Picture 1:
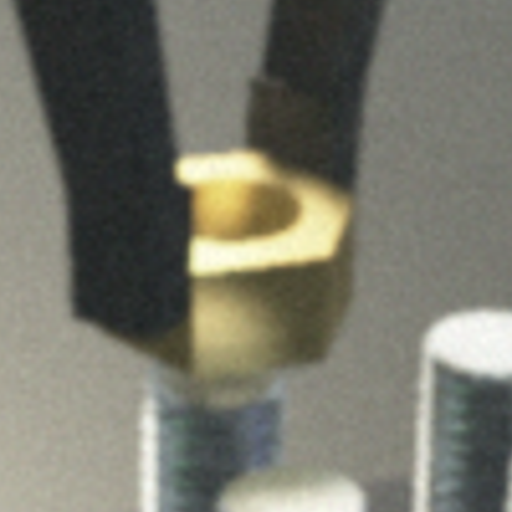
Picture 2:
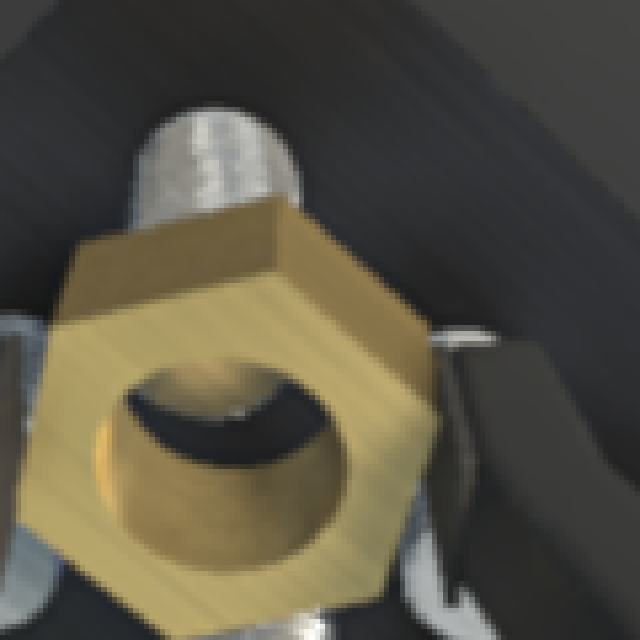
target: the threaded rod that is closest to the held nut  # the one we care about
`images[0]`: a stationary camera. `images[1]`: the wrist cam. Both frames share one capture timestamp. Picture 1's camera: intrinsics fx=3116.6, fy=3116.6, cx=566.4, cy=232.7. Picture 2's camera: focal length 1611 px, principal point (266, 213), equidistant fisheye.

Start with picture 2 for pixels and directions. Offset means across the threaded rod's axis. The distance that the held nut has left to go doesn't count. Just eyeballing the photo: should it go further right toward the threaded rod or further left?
It should go further left.
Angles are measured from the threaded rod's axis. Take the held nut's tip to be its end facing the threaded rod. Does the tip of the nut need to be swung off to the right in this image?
No.
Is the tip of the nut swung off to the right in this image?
Yes.
